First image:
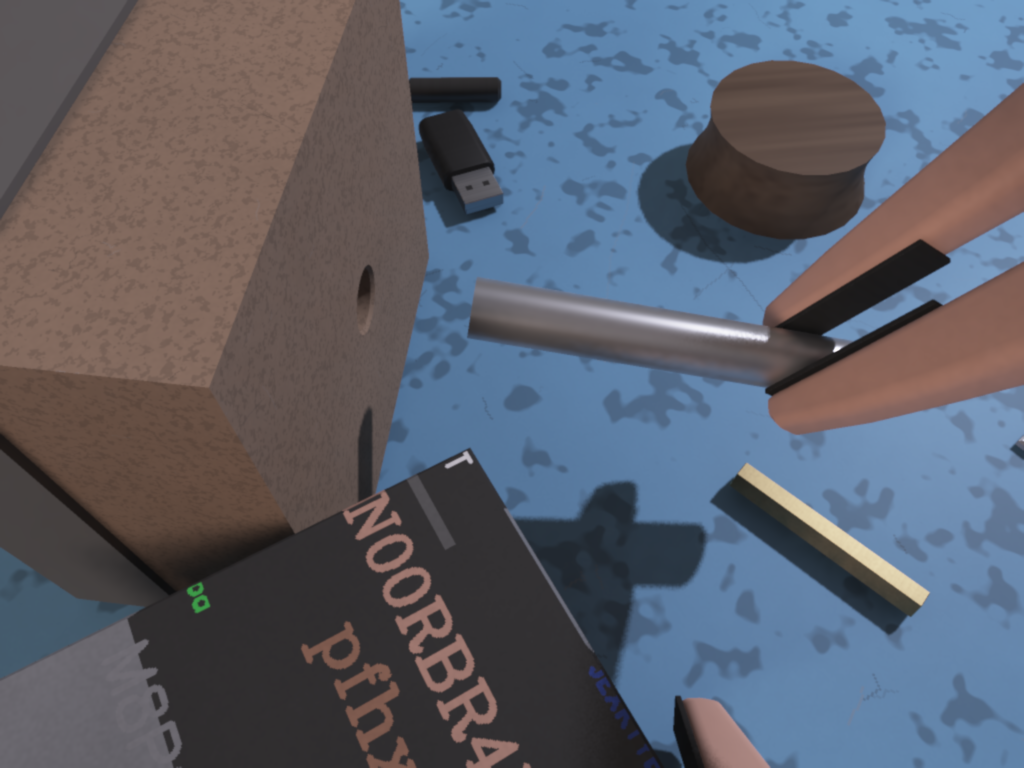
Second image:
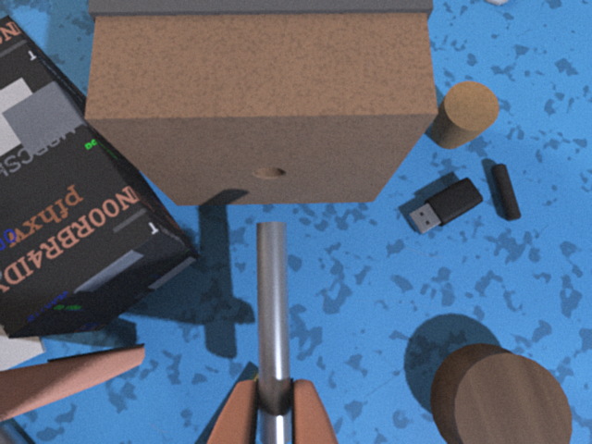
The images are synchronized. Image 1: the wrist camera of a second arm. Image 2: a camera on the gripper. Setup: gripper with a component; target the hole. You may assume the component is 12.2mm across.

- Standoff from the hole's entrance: 21.0 mm
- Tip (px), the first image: (472, 307)
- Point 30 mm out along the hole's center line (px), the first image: (516, 315)
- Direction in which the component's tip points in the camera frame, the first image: [-0.99, -0.16, -0.05]
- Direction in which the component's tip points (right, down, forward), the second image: [-0.03, -0.99, 0.11]
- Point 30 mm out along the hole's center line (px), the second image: (269, 245)
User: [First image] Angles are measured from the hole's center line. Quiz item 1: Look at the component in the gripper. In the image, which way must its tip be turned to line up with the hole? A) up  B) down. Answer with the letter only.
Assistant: B
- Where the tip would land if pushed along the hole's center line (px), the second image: (270, 173)
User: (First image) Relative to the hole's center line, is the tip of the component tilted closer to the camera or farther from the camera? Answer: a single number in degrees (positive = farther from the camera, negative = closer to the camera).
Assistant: -6
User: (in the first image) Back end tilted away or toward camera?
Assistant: away
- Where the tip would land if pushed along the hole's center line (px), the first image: (366, 297)
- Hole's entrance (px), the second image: (269, 173)
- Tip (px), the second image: (271, 223)
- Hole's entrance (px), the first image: (366, 299)
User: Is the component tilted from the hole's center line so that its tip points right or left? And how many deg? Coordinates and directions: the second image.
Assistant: 1° left
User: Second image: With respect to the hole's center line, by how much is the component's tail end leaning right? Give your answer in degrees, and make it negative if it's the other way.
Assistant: 1
